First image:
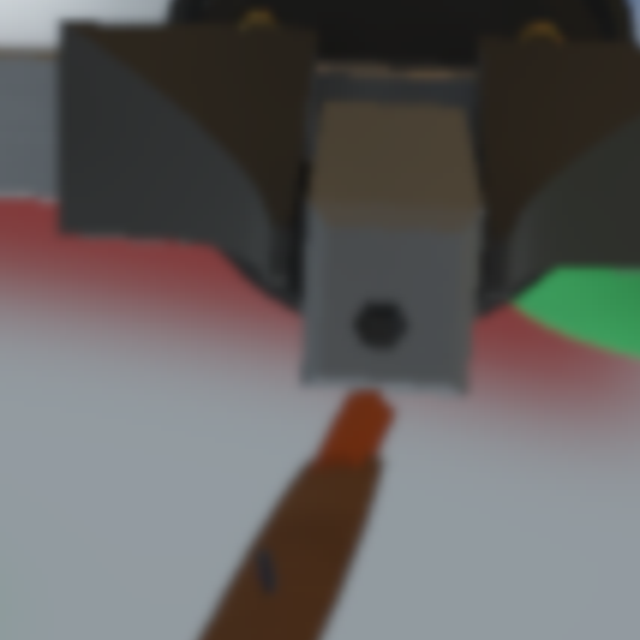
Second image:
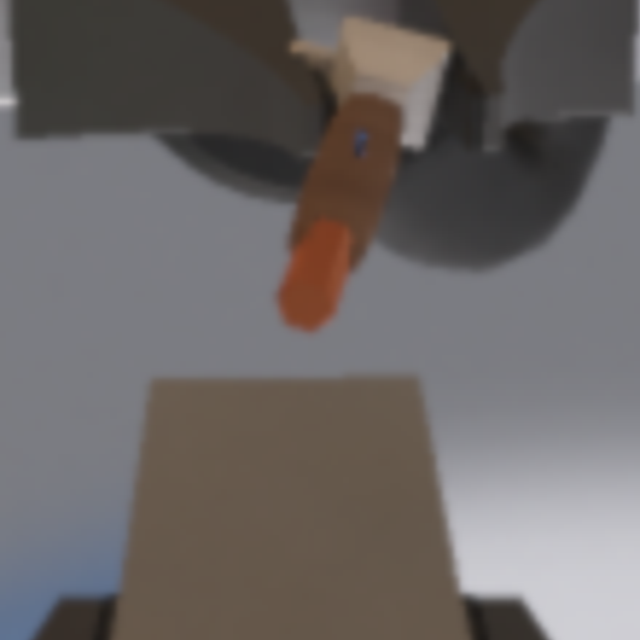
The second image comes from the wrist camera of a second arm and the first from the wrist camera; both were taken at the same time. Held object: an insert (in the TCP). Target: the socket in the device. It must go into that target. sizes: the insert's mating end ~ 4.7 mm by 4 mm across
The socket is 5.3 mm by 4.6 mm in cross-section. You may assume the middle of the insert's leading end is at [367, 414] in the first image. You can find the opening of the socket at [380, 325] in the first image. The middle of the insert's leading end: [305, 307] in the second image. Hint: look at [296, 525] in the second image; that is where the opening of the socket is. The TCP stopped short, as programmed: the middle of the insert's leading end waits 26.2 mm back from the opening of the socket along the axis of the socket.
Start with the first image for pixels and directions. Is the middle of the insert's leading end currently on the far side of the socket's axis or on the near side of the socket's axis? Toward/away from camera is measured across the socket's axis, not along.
Near side
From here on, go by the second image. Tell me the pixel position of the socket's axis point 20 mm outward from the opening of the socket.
[291, 375]
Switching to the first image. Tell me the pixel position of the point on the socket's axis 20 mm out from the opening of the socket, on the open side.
[380, 413]
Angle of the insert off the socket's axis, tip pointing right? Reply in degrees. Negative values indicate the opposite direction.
+10
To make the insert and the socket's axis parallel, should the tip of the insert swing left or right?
Left
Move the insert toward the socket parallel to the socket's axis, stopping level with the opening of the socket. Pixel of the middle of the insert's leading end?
[369, 297]
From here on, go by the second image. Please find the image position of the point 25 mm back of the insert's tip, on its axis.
[346, 189]
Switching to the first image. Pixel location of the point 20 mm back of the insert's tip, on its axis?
[312, 529]
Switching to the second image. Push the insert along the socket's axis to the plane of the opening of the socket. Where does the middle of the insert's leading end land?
[314, 487]
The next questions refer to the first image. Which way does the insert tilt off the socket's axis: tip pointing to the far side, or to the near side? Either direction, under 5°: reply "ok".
ok
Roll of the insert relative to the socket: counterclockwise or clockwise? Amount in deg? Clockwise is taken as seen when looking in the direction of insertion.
13° counterclockwise
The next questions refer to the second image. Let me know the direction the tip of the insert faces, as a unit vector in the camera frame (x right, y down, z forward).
[-0.15, 0.34, -0.93]
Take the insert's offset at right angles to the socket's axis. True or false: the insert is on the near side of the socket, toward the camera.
True
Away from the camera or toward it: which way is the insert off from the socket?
toward
